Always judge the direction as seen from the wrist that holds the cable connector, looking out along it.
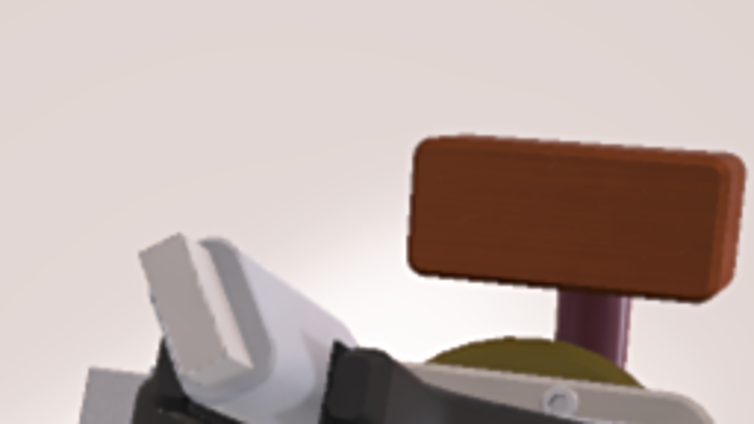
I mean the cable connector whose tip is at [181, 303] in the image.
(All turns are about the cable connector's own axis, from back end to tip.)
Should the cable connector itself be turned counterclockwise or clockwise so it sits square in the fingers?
Counterclockwise
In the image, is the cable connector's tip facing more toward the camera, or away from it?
Toward
